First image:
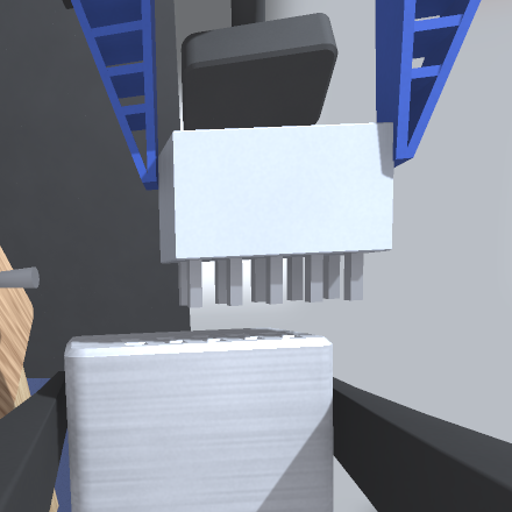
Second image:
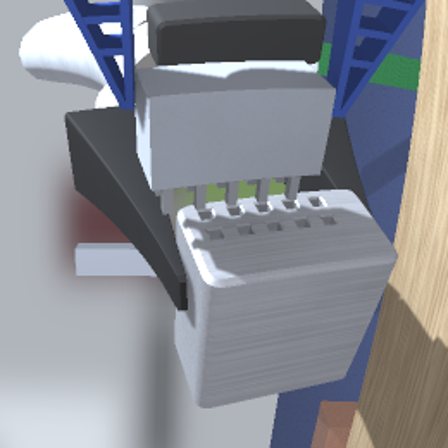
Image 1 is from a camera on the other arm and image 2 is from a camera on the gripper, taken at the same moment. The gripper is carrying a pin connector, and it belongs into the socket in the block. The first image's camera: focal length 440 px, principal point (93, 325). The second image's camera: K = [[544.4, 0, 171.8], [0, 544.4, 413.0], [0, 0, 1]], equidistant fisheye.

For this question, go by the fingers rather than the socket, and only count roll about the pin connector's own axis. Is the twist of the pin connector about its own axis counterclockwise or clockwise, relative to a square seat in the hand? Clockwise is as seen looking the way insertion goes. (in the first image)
Counterclockwise
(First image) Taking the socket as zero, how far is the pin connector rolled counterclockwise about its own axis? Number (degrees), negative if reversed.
-1
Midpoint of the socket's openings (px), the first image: (207, 338)
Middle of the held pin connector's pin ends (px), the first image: (266, 302)
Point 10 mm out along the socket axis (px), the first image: (206, 291)
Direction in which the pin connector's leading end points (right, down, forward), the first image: [0.04, 0.99, 0.10]
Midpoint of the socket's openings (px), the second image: (269, 215)
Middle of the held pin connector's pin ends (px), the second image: (225, 194)
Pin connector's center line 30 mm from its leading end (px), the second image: (234, 86)
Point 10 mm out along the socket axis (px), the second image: (274, 185)
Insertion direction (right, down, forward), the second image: [-0.01, 0.50, 0.86]
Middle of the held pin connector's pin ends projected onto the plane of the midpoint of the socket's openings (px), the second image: (223, 215)
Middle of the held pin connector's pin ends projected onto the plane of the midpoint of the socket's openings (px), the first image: (266, 336)
